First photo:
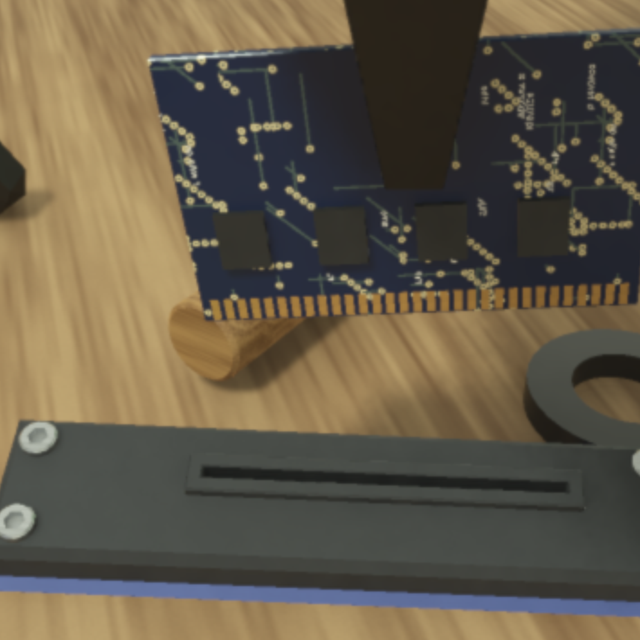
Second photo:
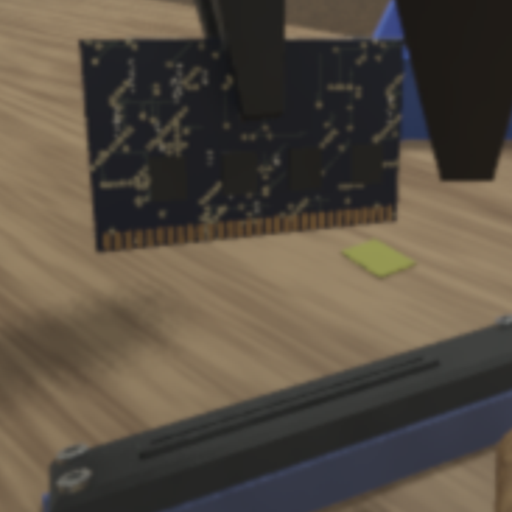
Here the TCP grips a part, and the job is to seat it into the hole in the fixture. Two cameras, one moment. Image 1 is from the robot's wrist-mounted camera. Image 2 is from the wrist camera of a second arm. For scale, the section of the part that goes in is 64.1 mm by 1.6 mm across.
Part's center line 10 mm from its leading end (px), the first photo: (415, 254)
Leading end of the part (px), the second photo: (257, 235)
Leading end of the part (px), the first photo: (418, 310)
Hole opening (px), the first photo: (386, 478)
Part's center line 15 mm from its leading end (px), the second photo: (256, 167)
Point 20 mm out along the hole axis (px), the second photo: (279, 313)
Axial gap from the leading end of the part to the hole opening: 39.4 mm
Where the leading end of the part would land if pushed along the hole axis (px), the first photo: (402, 446)
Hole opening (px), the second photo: (296, 397)
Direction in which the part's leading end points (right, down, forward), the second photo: [-0.06, 0.94, 0.33]

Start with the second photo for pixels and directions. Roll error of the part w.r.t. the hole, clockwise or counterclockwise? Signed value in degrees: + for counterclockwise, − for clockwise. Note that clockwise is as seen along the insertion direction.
0
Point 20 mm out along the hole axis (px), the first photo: (392, 417)

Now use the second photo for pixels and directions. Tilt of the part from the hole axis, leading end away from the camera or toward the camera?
Away

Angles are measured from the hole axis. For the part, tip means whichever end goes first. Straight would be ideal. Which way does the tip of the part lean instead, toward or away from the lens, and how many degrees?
Away from the lens, 13°

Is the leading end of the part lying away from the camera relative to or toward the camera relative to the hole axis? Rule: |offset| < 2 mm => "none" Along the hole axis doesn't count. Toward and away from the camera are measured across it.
Toward

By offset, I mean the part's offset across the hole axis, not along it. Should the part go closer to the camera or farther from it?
Farther

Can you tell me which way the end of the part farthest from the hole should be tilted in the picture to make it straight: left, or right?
Left

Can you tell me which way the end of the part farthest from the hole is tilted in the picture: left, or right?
Right
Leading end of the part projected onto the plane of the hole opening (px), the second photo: (292, 409)
